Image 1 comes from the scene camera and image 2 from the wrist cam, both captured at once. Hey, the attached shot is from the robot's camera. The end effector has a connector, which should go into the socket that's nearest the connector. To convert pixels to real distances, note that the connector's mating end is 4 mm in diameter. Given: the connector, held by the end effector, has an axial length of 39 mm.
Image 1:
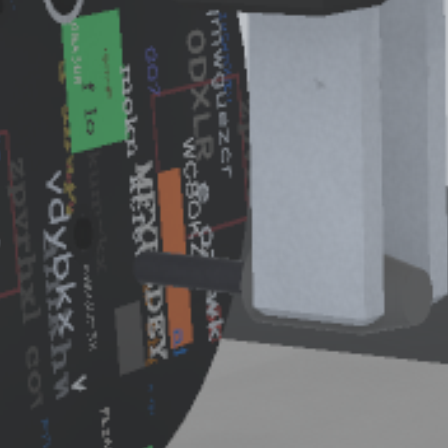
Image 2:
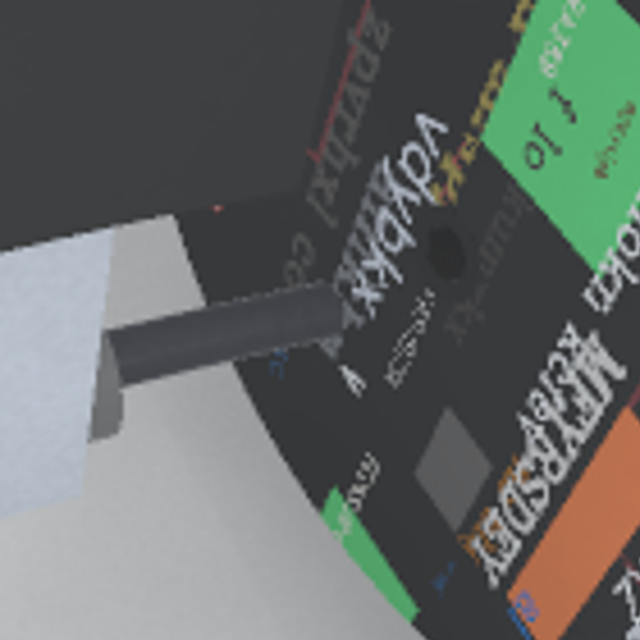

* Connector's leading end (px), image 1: (139, 266)
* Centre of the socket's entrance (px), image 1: (83, 233)
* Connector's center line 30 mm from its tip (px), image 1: (352, 289)
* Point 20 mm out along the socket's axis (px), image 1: (227, 234)
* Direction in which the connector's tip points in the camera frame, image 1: [-0.81, -0.06, 0.58]
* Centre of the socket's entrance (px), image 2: (446, 253)
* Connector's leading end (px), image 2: (335, 308)
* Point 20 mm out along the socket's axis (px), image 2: (197, 312)
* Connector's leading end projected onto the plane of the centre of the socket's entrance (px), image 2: (427, 286)
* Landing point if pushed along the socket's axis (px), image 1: (84, 265)
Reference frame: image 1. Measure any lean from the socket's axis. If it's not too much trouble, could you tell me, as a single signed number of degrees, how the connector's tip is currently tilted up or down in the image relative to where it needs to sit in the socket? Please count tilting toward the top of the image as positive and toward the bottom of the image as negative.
+5°
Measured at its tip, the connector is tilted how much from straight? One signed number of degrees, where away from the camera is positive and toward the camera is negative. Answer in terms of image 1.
+4°
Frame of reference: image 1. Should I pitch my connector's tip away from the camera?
No.
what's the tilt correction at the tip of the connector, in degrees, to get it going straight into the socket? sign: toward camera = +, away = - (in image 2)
-6°
